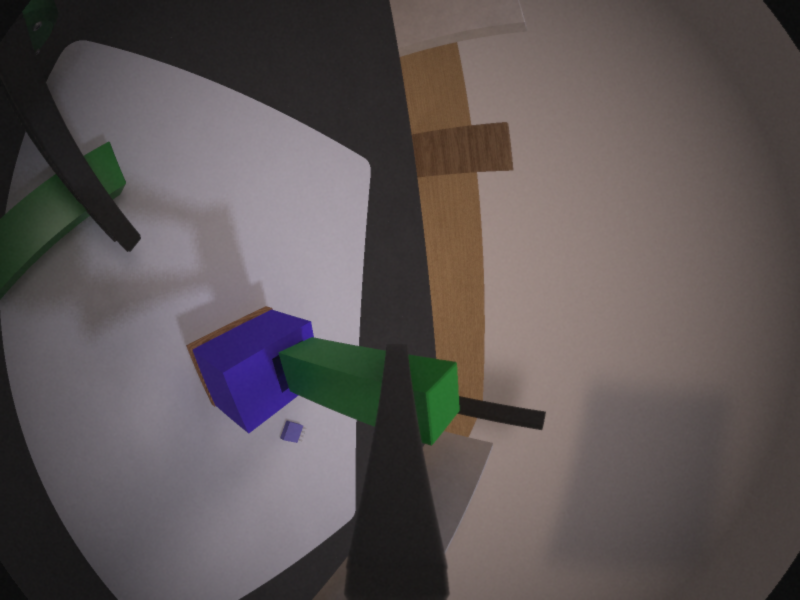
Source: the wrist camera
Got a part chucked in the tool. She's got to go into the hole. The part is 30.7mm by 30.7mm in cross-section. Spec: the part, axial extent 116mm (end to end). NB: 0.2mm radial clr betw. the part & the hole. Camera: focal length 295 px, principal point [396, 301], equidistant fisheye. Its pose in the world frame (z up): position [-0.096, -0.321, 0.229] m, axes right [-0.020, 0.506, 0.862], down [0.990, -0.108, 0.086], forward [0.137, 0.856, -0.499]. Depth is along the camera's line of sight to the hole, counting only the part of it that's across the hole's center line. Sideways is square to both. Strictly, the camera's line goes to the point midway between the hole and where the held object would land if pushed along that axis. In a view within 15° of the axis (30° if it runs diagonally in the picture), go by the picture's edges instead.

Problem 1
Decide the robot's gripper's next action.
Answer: Tilt the part's tail end 3.0° toward the bottom of the picture and 10.0° away from the viewer, pivoting on its tip. Twist it 4.0° anticlockwise, as seen from its tail end. Move the part 5 mm toward the bottom of the picture and 5 mm away from the viewer. Then push it straight in.
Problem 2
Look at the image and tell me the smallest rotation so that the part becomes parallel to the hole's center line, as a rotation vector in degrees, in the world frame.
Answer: [-7, 8, 0]
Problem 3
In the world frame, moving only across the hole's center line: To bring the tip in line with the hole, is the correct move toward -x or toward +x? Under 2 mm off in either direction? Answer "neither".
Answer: +x
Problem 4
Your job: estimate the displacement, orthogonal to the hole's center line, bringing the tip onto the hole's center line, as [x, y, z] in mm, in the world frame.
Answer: [6.3, 1.3, -0.5]
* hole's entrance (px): [291, 366]
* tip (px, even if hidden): [300, 363]
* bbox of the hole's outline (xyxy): [271, 340, 309, 393]
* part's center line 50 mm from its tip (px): [348, 378]
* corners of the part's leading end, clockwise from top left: [279, 352], [310, 338], [319, 372], [290, 389]
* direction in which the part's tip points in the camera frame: [-0.81, -0.04, 0.59]
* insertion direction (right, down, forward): [-0.87, -0.16, 0.47]
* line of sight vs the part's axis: 37.5°
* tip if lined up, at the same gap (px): [301, 371]
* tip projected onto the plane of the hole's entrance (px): [290, 359]
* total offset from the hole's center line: 6 mm
